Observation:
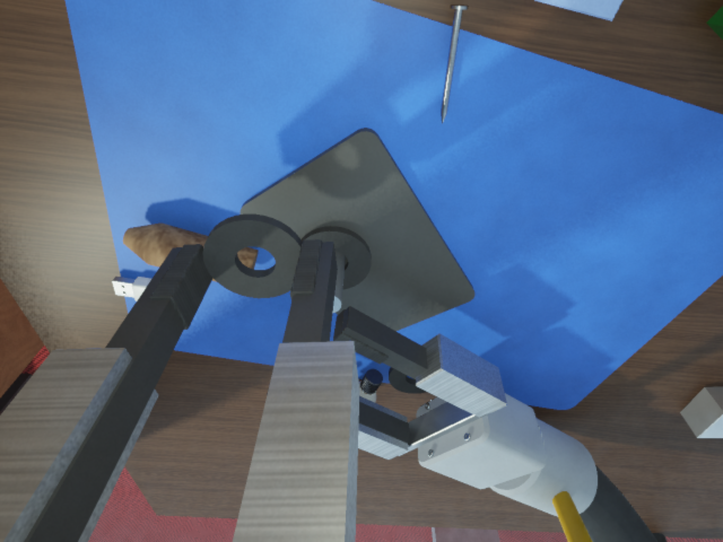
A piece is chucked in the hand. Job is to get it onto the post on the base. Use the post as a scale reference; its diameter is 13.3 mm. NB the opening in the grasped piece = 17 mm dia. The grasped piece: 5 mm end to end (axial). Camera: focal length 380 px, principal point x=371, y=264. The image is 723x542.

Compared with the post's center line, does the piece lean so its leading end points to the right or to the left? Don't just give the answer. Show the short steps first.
Leading end at x=257, y=255
10 mm back along its center line: x=253, y=269
If it were straight, that would be at x=251, y=269
The difference has a component of 1.4 px to the right
At about 2.48 px/mm, that's 1.4 / 2.48 = 0.6 mm
Its tail end leans asin(0.6 / 10) = 3° that way, so its leading end points to the left
Answer: Left

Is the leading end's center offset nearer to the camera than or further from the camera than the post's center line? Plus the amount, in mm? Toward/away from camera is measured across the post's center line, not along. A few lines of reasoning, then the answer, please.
Leading end at x=257, y=255, post at x=328, y=304
Gap along the axis ≈ 1.5 mm
Pushed straight on, it lands at x=258, y=253
Its miss has a component of 34.9 px nearer to the camera
Scale that way ≈ 1.57 px/mm
Offset = 34.9 / 1.57 = 22.2 mm
Answer: 22.2 mm nearer
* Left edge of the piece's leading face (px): x=206, y=245
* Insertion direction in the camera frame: [0.00, -0.63, 0.77]
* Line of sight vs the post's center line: 46 degrees
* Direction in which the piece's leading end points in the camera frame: [-0.06, -0.63, 0.77]
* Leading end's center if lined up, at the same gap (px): x=327, y=306
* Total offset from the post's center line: 42.8 mm
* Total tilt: 4 degrees
